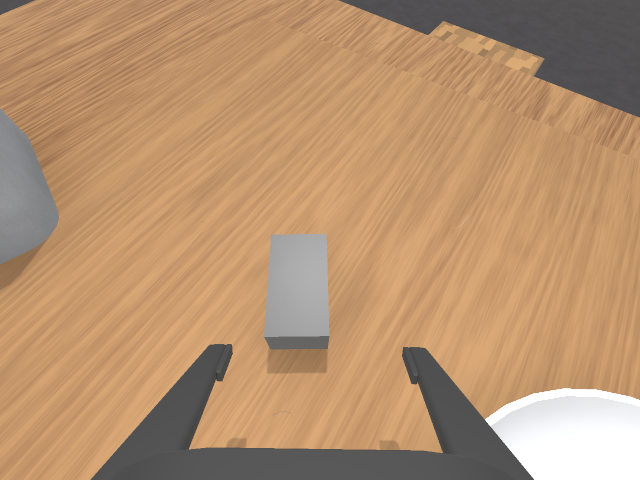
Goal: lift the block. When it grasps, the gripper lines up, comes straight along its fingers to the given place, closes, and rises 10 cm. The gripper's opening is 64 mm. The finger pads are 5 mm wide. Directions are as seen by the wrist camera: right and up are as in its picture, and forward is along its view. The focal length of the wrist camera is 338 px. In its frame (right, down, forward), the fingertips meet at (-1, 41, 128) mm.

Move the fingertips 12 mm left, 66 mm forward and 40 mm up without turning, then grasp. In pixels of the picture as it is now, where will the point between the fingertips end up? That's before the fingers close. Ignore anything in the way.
(298, 241)

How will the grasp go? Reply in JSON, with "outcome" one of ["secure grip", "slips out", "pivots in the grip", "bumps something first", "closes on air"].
{"outcome": "secure grip"}

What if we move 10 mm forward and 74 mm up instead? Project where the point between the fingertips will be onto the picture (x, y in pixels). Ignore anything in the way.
(317, 159)

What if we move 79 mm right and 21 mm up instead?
(527, 292)
